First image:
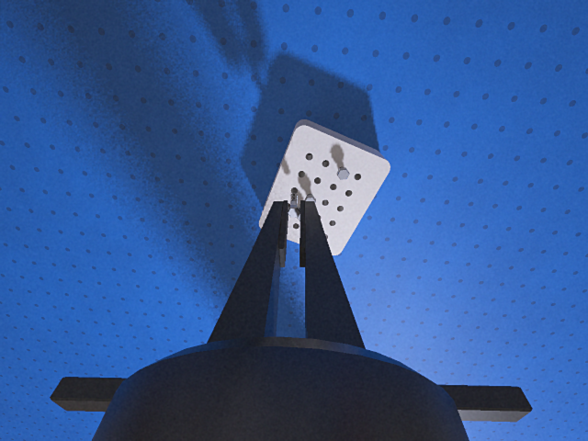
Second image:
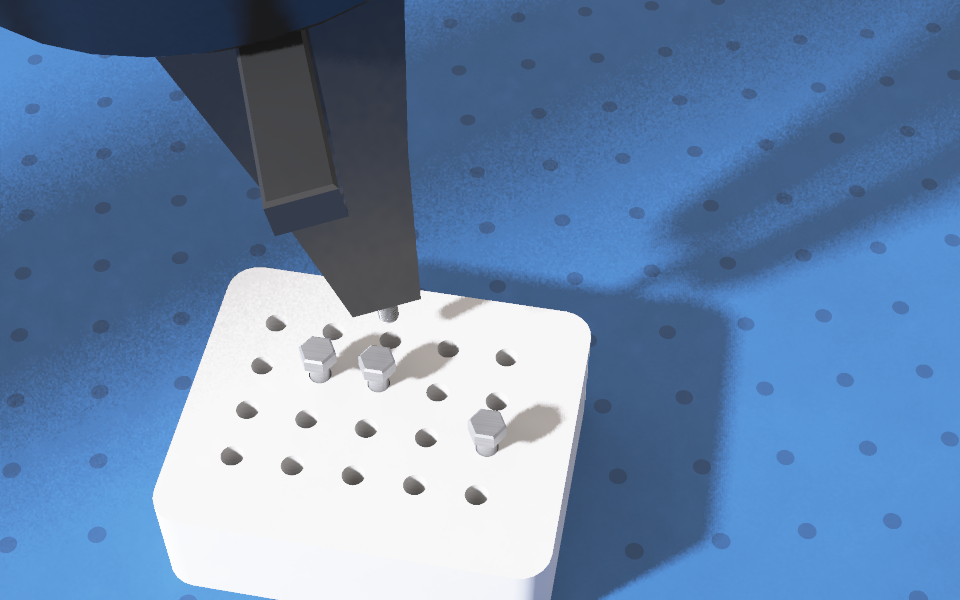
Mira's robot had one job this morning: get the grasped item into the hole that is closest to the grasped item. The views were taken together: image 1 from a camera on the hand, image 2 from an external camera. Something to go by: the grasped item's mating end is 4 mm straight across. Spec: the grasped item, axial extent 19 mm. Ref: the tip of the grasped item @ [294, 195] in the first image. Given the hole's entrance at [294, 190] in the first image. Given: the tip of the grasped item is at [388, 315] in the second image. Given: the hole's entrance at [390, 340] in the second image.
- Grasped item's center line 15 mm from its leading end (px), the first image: [293, 208]
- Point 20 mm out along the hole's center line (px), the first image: [293, 204]
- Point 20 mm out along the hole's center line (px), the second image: [386, 274]
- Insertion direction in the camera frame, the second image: [0.00, 0.62, 0.78]
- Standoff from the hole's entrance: 7.8 mm
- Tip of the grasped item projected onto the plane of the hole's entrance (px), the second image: [390, 340]
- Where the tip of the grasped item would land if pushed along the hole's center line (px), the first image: [294, 190]

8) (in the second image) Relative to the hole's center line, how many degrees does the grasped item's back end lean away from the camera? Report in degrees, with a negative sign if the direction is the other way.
-3
